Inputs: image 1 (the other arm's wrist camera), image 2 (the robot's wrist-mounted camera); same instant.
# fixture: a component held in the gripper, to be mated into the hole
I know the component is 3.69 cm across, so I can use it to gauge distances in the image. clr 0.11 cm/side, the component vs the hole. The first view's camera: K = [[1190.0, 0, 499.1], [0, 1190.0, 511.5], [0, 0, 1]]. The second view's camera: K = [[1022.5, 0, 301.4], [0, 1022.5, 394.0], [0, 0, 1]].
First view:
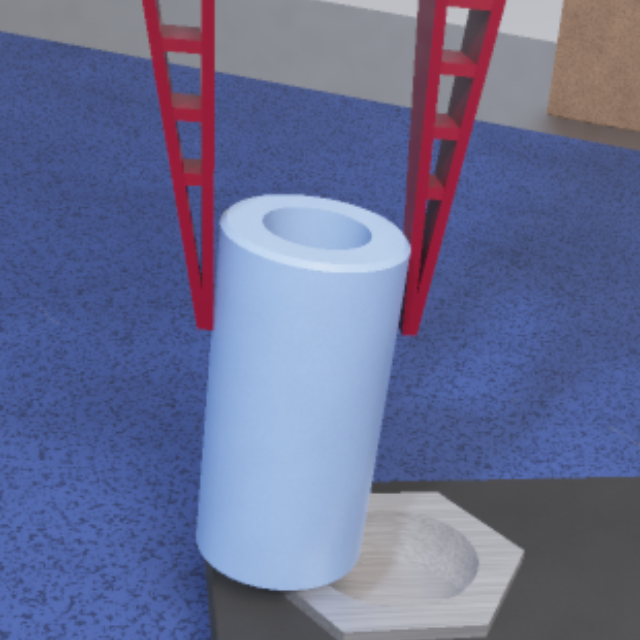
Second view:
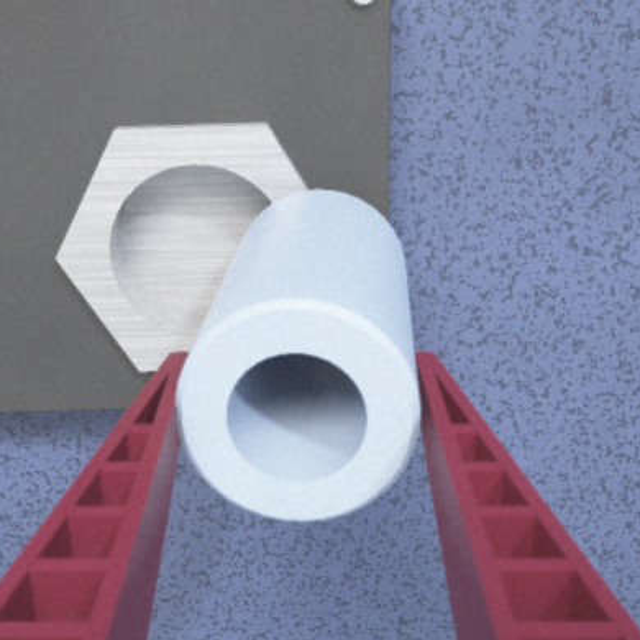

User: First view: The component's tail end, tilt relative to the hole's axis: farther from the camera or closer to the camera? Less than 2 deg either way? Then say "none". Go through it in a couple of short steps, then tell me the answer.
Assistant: Tip at (279, 540)
50 mm back along its center line: (303, 342)
If it were straight, that would be at (287, 338)
The difference has a component of 1.7 px closer to the camera
At about 2.07 px/mm, that's 1.7 / 2.07 = 0.8 mm
Its tail end leans asin(0.8 / 50) = 1° that way, so its tip points farther from the camera
Final answer: none
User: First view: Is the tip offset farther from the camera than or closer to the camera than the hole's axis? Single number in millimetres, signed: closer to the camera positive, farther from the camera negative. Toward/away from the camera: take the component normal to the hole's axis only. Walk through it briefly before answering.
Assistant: The first view: tip at (279, 540), hole at (394, 555)
The second view: tip at (320, 274), hole at (199, 254)
Let g be the gap along the axis, d the offset away from the first view's camera, and s the offset to the right in the first view
s ≈ -26.4 mm
In the first view it looks 1.0 mm out along the axis: 0.82 g + 0.57 d + 0.03 s = 1.0
In the second view it looks -3.7 mm out along the axis: 0.31 g + 0.94 d + 0.16 s = -3.7
Solving: g = 2.3 mm, d = -0.2 mm
Final answer: 0.2
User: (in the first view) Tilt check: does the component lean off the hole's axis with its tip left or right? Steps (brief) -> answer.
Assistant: Tip at (279, 540)
50 mm back along its center line: (303, 342)
If it were straight, that would be at (287, 338)
The difference has a component of 17.1 px right
At about 4.95 px/mm, that's 17.1 / 4.95 = 3.5 mm
Its tail end leans asin(3.5 / 50) = 4° that way, so its tip points left
Final answer: Left
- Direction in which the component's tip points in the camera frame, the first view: [-0.20, 0.82, 0.53]
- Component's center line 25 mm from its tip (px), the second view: (314, 311)
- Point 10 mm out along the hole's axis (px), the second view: (195, 269)
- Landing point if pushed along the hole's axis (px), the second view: (320, 271)
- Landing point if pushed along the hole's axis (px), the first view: (279, 548)
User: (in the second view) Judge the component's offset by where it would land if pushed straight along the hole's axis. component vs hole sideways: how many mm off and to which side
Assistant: 26.4 mm, right
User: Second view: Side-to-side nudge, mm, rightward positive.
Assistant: -26.4 mm
